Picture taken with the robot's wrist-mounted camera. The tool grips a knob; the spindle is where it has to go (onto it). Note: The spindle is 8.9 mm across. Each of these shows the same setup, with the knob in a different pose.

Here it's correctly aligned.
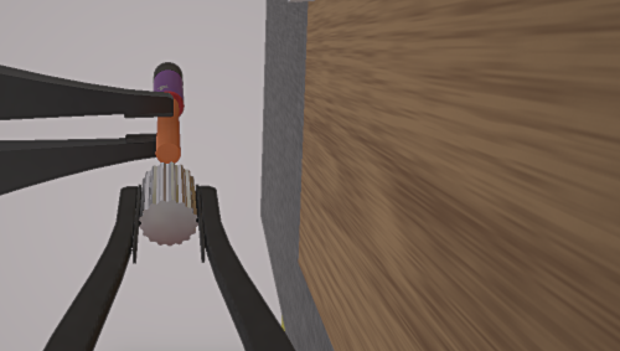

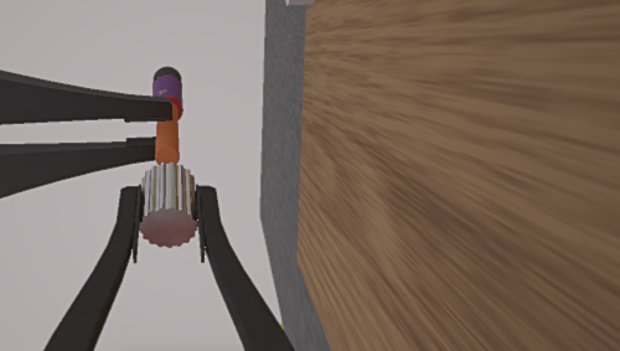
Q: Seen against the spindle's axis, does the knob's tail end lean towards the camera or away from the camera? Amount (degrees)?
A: Away, 7 degrees

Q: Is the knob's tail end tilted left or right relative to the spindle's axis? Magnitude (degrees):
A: 0 degrees

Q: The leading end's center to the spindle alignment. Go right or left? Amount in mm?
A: Left, 0.4 mm

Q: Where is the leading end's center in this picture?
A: (168, 182)

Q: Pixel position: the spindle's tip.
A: (167, 157)

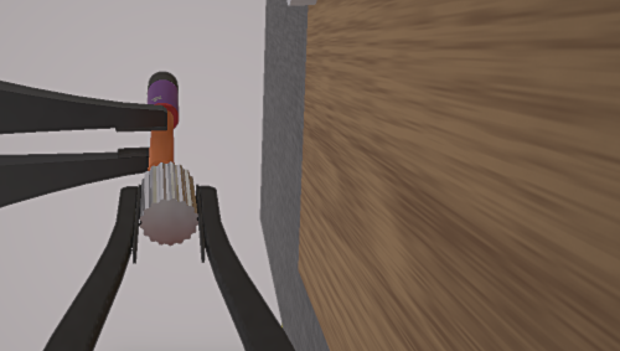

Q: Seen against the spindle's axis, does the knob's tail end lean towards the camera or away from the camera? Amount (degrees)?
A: Towards, 1 degree

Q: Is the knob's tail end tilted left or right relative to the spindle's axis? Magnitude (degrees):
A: Right, 1 degree

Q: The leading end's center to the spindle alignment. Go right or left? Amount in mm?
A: Left, 2.1 mm

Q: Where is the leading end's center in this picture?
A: (167, 184)

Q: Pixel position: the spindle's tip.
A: (161, 171)

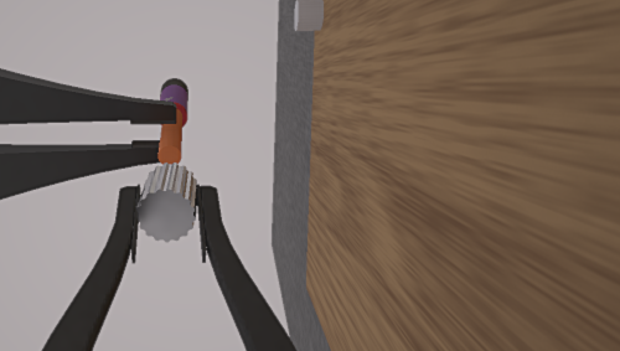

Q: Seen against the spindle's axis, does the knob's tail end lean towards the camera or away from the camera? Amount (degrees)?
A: Towards, 6 degrees

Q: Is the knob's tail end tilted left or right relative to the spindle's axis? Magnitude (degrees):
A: Left, 3 degrees

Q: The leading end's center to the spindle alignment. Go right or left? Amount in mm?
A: Left, 1.4 mm

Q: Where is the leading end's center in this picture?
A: (171, 187)

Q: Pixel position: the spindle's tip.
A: (169, 156)

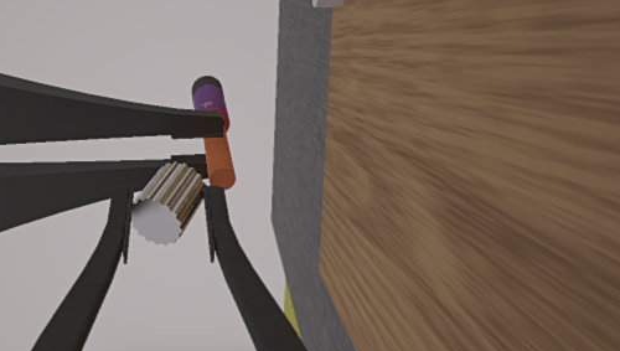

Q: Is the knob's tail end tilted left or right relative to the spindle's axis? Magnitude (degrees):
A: Left, 24 degrees

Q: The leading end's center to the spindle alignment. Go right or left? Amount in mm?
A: Right, 13.5 mm

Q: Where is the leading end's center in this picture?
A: (181, 184)

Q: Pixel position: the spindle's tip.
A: (222, 179)

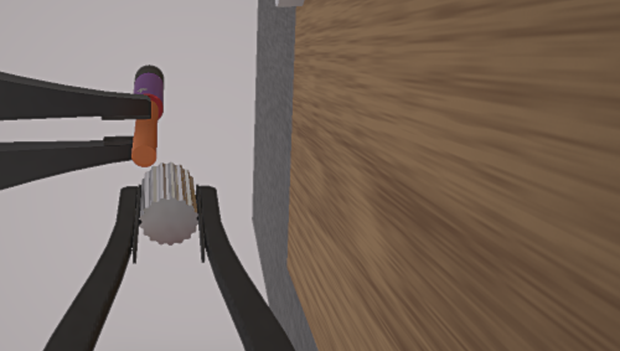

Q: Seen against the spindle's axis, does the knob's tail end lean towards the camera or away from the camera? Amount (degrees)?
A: Towards, 2 degrees

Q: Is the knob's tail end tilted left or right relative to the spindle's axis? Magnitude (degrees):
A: Right, 1 degree

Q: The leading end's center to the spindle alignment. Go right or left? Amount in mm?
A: Left, 8.2 mm

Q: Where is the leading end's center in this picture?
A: (167, 185)

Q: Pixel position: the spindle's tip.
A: (144, 156)

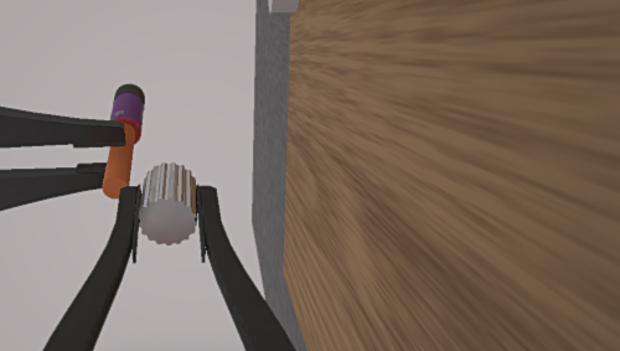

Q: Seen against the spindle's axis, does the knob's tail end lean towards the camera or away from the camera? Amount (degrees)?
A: Towards, 2 degrees

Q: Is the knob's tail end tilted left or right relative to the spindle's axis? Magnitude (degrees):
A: Left, 2 degrees

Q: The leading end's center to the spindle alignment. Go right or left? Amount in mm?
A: Left, 17.7 mm

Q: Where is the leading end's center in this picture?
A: (169, 185)

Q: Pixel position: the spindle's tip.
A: (115, 188)

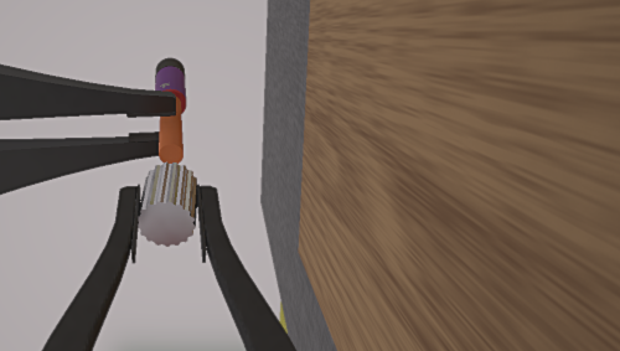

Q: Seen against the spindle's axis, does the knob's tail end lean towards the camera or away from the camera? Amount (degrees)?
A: 0 degrees

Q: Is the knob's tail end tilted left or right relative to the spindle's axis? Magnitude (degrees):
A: Left, 5 degrees

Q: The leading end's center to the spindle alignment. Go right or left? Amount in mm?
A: 0.0 mm

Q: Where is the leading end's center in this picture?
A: (171, 184)

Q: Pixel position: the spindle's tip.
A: (171, 154)
